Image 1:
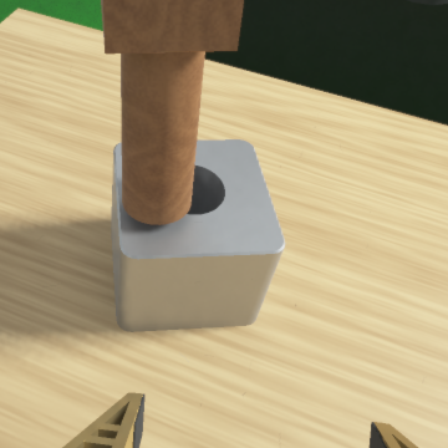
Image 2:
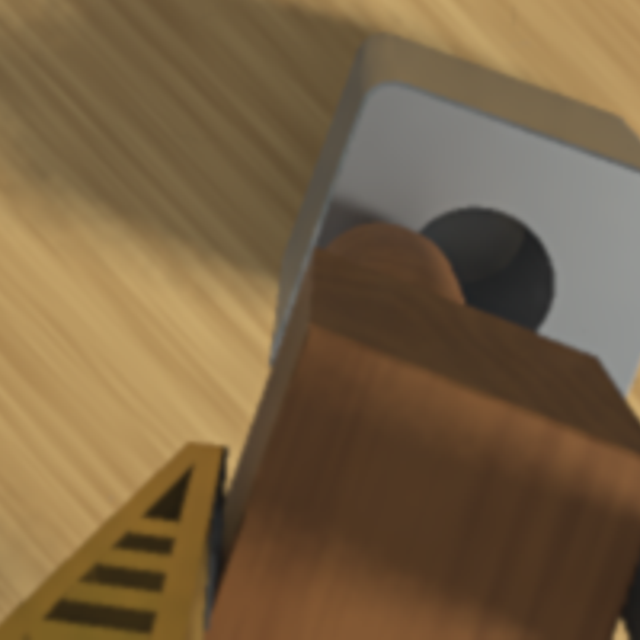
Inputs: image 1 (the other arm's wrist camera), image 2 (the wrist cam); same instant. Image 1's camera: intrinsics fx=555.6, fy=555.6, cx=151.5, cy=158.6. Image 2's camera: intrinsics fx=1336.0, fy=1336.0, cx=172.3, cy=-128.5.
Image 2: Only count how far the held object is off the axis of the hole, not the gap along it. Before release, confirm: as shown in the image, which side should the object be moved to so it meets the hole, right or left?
Right

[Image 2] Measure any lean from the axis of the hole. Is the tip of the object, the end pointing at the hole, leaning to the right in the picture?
No

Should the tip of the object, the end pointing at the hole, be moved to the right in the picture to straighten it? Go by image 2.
Yes

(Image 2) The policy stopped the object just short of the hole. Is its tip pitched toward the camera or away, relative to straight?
Its tip is pitched away from the camera.

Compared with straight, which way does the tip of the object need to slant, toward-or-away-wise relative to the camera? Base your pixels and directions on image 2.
Toward the camera

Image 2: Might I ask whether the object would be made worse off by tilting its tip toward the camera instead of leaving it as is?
No
